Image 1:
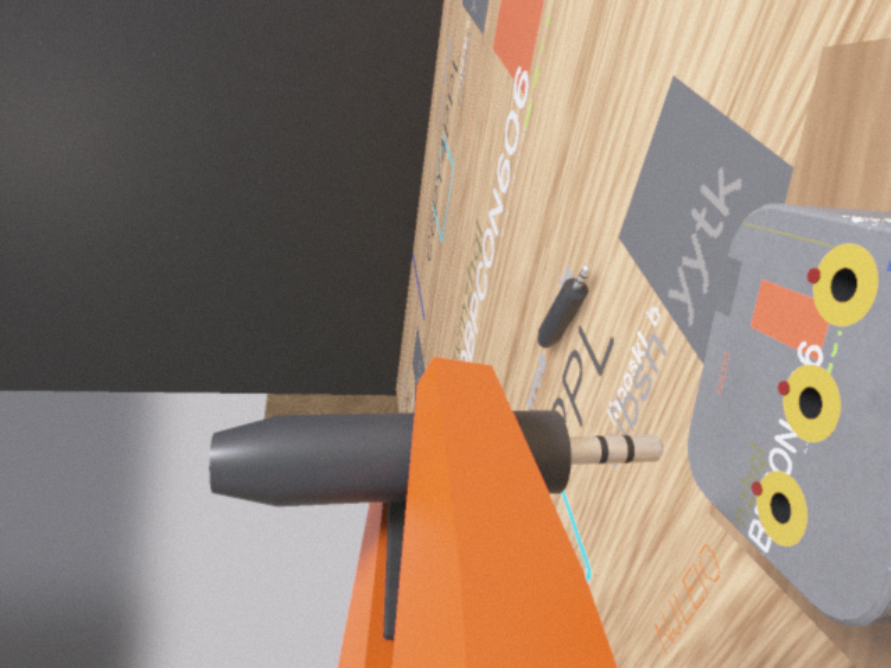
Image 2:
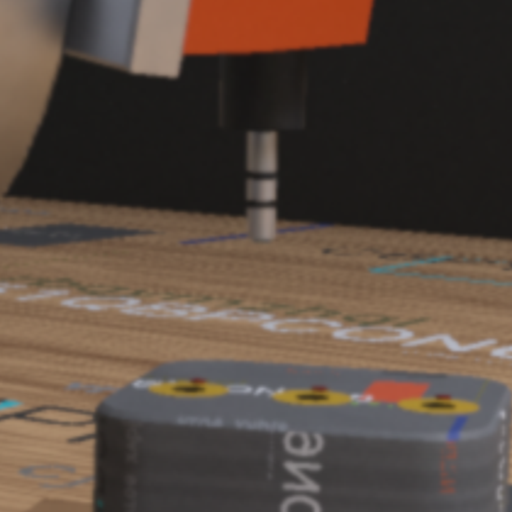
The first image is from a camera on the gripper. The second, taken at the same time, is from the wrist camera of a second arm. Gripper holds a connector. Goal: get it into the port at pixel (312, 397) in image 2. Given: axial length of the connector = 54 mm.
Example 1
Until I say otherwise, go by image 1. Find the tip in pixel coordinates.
(658, 447)
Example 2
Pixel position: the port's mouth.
(810, 403)
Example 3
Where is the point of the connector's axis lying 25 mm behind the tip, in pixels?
(469, 454)
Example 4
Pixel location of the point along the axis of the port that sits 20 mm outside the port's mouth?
(665, 401)
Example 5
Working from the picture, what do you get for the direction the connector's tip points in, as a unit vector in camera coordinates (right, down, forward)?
[0.98, 0.00, 0.20]
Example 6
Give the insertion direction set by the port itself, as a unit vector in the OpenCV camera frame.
[0.98, 0.03, 0.18]
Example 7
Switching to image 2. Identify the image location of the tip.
(261, 241)
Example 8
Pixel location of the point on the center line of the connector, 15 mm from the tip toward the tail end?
(262, 118)
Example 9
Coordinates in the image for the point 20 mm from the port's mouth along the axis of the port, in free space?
(318, 233)
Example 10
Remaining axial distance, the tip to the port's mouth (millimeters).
18.5 mm
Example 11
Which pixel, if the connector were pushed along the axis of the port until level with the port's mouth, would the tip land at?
(256, 391)
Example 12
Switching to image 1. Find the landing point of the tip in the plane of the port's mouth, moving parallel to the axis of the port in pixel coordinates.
(786, 447)
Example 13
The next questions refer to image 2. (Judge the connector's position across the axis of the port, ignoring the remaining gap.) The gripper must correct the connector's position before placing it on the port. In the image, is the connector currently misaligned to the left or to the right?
To the left
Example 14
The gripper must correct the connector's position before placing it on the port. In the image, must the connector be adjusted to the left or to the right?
To the right
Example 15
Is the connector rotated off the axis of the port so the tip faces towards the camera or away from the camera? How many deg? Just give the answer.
1 deg away
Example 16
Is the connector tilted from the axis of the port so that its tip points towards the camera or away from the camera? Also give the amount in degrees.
1 deg away
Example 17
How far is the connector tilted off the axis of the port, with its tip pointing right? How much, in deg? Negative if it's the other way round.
1
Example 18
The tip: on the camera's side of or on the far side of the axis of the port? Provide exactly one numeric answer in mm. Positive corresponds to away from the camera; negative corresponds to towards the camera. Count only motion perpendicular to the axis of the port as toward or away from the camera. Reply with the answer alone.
3.3
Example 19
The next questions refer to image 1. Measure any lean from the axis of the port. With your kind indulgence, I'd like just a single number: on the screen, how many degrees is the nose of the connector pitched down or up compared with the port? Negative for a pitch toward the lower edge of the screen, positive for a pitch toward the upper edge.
+2°
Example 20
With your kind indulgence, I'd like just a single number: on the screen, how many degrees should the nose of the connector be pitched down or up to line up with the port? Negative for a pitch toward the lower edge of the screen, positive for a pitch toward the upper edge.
-2°
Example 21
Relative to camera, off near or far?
Far
